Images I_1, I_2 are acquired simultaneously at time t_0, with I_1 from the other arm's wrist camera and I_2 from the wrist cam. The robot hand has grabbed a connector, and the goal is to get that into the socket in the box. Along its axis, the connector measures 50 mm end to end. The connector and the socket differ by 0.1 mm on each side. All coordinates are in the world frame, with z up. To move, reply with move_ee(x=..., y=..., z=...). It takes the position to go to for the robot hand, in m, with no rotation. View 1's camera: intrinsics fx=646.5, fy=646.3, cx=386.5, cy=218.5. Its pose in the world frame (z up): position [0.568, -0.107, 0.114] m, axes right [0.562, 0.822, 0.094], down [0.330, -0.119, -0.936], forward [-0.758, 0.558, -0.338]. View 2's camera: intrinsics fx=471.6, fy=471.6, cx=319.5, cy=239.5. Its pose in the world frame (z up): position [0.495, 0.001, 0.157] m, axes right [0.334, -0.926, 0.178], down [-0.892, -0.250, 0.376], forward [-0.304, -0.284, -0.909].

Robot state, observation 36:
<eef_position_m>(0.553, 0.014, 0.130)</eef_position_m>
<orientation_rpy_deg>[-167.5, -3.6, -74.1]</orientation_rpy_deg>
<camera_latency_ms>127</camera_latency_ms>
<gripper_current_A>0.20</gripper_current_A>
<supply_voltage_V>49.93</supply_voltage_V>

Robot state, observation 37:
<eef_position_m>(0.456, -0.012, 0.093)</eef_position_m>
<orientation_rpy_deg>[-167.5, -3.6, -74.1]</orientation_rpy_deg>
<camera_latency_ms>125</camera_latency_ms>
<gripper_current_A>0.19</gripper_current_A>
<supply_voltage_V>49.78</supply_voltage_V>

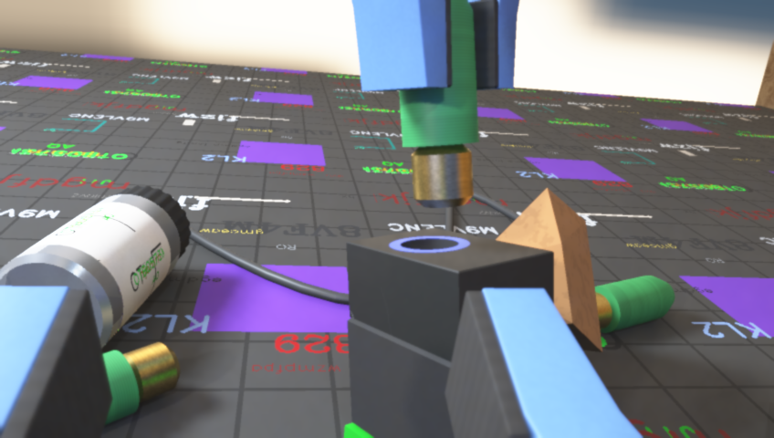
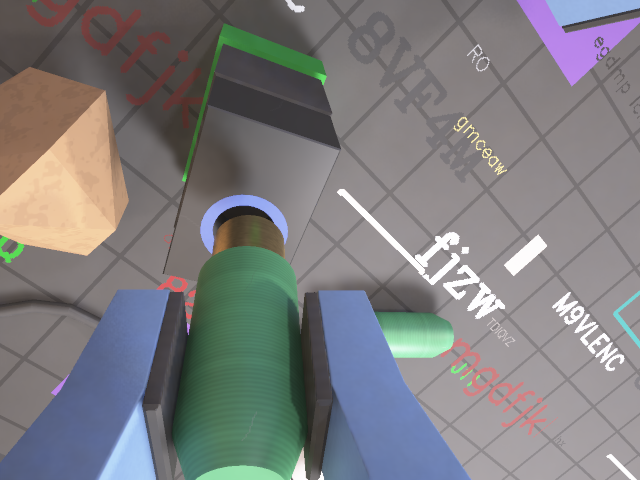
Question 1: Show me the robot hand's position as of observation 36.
(0.553, 0.014, 0.130)
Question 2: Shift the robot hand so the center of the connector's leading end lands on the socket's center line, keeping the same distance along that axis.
move_ee(x=0.451, y=-0.012, z=0.092)
